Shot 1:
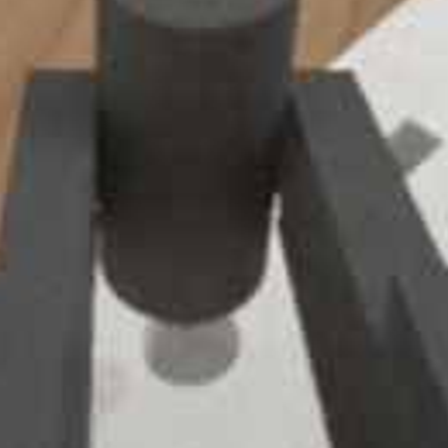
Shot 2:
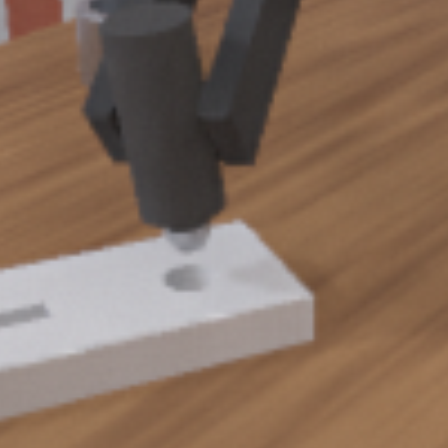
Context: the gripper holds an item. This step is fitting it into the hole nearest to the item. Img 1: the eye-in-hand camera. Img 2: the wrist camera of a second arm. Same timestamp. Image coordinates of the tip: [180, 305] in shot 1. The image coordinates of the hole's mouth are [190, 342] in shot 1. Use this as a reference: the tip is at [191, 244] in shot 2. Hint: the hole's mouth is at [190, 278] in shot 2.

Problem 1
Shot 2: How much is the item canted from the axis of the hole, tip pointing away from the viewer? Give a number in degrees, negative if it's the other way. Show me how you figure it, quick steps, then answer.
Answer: If it were straight, the item would be seen about 62° from end-on
It's seen about 61° from end-on
Its back end leans 62 - 61 = 1° toward the viewer, so its tip points away from the viewer
Final answer: +1
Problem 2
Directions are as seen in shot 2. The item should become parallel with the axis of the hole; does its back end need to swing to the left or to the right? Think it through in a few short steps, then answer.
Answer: Tip at [191, 244]
50 mm back along its center line: [145, 21]
If it were straight, that would be at [182, 17]
The difference has a component of 37.0 px to the left
At about 5.22 px/mm, that's 37.0 / 5.22 = 7.1 mm
Its back end leans asin(7.1 / 50) = 8° that way, so its tip points to the right
Final answer: Right
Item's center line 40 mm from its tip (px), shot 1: [194, 45]
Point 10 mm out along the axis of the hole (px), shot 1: [182, 295]
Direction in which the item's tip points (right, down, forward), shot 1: [0.00, 0.68, 0.73]
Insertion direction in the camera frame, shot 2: [-0.02, 0.89, 0.46]
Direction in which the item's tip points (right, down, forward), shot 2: [0.12, 0.87, 0.48]
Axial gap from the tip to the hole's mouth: 8.1 mm
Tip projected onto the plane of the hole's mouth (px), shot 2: [192, 278]
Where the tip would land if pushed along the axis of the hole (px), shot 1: [186, 343]
